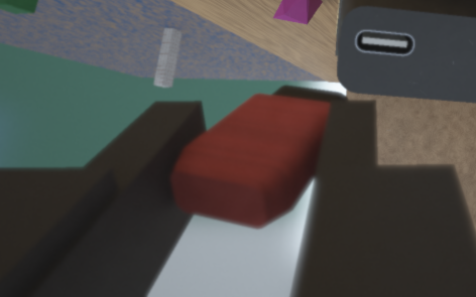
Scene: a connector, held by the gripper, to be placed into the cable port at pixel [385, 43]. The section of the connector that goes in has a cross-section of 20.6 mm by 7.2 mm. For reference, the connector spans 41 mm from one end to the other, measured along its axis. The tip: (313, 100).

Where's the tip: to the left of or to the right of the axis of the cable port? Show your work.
Tip at (313, 100), cable port at (385, 43)
Gap along the axis ≈ 42.4 mm
Pushed straight in, it lands at (321, 47)
Its miss has a component of 63.7 px to the left
Scale that way ≈ 2.74 px/mm
Offset = 63.7 / 2.74 = 23.2 mm
Answer: Left

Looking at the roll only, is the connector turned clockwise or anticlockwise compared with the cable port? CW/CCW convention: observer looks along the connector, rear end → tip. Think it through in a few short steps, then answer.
Across its tip, its midline runs from (278, 95) to (349, 105)
Matched to the cable port, that would run from (278, 91) to (349, 109)
So it's rolled about 7° anticlockwise
Answer: Anticlockwise

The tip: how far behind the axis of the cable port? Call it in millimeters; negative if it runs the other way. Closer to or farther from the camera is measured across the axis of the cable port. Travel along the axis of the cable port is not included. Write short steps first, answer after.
Tip at (313, 100), cable port at (385, 43)
Gap along the axis ≈ 42.4 mm
Pushed straight in, it lands at (321, 47)
Its miss has a component of 0.1 px away from the viewer
Scale that way ≈ 2.58 px/mm
Offset = 0.1 / 2.58 = 0.0 mm
Answer: 0.0

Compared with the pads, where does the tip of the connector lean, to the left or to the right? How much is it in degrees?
Right, 17 degrees

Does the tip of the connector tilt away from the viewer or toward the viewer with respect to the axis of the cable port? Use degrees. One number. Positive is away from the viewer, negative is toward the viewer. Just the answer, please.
1

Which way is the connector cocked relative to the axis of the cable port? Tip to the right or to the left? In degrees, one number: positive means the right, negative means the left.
20

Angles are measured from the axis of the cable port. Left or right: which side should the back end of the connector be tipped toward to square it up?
Right
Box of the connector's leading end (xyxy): [278, 84, 349, 115]
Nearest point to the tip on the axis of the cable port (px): (400, 93)
